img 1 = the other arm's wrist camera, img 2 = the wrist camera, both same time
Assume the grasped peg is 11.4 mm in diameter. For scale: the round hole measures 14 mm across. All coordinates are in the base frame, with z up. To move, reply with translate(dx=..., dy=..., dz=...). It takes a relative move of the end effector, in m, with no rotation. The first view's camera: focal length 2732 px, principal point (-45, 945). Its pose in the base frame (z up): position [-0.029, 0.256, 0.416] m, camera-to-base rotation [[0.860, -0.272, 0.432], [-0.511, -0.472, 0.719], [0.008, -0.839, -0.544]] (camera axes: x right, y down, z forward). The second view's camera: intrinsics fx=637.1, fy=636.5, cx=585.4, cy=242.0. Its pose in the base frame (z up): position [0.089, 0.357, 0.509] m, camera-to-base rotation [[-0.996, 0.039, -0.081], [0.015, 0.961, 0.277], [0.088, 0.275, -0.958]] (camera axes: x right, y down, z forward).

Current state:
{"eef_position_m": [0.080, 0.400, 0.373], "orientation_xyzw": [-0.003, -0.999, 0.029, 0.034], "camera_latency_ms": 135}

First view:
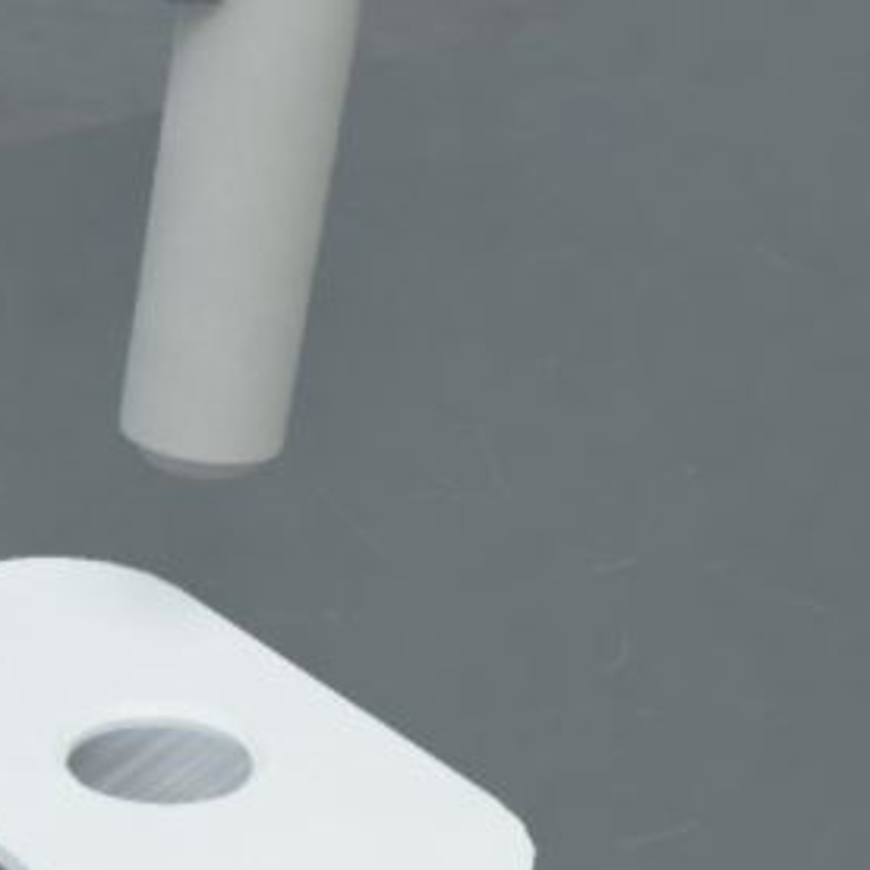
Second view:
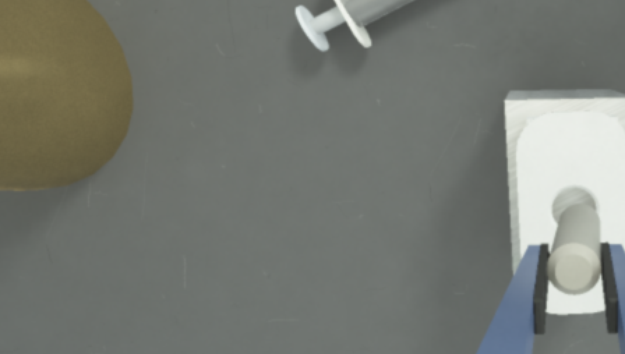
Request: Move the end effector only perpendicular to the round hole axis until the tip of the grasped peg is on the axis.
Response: translate(dx=0.000, dy=0.002, dz=0.000)
